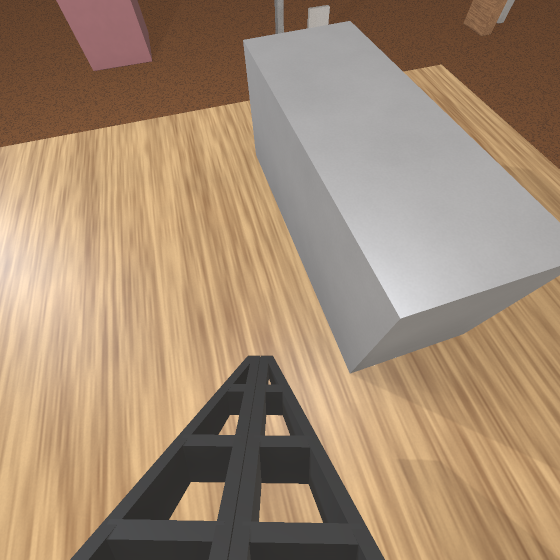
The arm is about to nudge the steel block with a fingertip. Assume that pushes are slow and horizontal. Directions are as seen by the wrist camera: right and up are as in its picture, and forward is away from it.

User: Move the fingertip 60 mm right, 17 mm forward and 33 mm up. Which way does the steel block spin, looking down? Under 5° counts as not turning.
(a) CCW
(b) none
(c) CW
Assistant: a

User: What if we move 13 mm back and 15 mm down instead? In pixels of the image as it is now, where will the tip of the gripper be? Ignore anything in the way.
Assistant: [258, 421]
